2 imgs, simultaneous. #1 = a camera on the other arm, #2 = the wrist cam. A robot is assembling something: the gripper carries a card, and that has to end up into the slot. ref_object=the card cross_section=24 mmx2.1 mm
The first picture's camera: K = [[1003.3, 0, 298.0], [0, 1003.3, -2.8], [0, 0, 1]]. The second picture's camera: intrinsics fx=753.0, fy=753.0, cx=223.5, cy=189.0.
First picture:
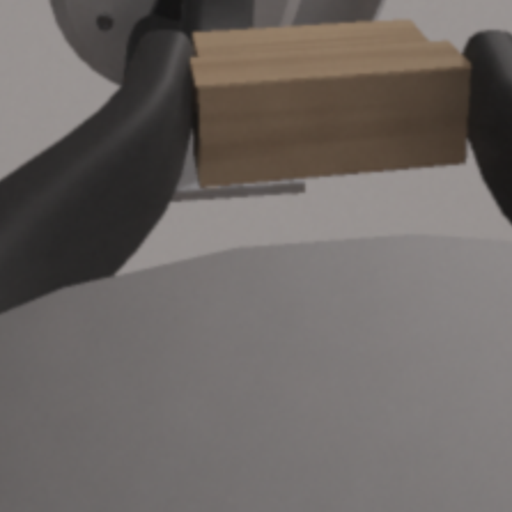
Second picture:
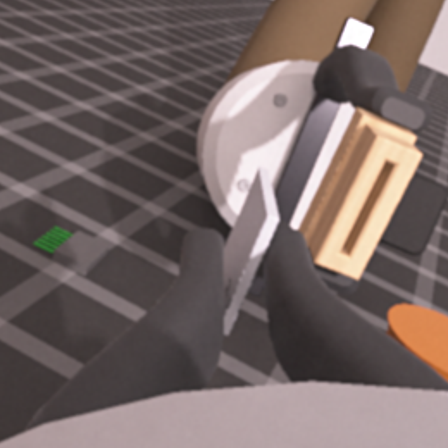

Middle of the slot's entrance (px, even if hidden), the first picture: [302, 60]
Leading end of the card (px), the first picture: [236, 192]
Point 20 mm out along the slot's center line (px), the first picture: [281, 17]
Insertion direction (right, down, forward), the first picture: [0.18, 0.31, -0.93]
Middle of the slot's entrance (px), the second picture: [367, 210]
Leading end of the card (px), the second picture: [242, 217]
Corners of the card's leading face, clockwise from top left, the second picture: [258, 165], [267, 169], [226, 266], [217, 263]
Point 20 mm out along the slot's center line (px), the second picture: [385, 241]
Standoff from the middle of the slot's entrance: 10.5 mm
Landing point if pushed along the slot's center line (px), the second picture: [241, 202]
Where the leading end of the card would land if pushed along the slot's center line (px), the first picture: [244, 225]
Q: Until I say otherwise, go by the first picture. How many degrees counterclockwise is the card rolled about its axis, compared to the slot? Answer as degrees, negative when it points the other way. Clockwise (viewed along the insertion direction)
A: 2
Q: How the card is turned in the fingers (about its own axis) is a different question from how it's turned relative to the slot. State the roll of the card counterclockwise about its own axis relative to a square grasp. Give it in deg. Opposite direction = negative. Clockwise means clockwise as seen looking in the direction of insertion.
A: -21
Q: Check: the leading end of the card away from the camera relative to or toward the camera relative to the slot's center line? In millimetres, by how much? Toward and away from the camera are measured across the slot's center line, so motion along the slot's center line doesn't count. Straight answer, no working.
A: 23.6 mm away
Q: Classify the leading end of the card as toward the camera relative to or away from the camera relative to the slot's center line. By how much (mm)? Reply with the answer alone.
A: 23.6 mm away
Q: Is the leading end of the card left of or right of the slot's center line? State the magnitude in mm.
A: 17.3 mm left
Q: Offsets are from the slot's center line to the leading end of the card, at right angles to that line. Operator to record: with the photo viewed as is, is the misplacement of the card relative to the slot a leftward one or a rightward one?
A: Leftward
